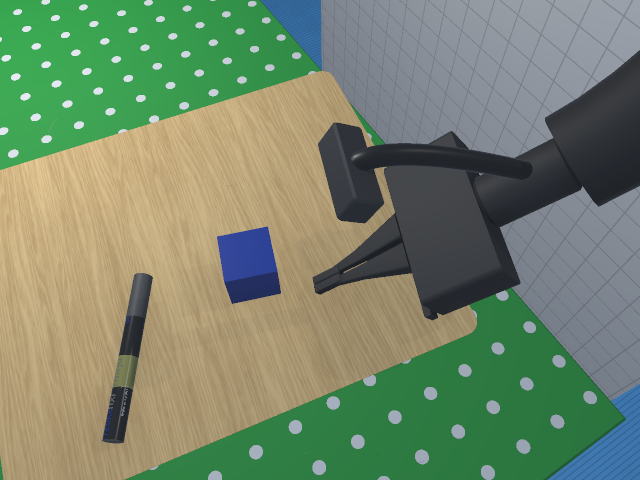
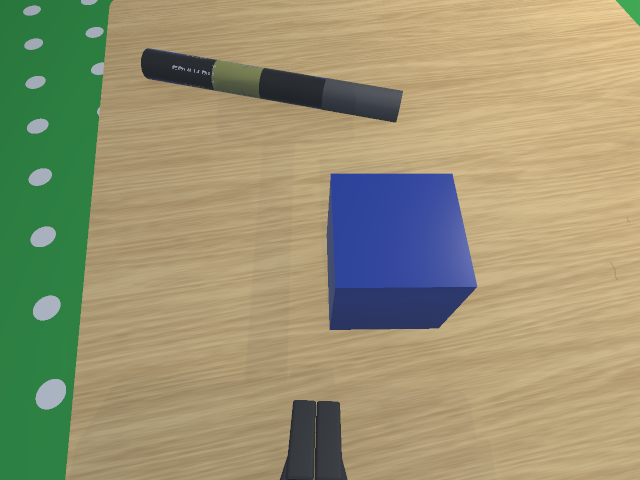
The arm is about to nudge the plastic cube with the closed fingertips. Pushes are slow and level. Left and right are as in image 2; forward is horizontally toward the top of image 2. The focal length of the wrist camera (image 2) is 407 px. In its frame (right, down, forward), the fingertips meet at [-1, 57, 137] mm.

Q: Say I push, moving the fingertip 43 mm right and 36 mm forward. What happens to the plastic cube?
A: It slides, and turns counterclockwise by about 15° (seen from above).

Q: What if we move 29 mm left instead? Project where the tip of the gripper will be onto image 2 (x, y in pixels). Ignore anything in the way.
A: [231, 408]

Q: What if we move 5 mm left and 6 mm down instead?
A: [302, 410]

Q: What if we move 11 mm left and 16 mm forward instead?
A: [284, 359]
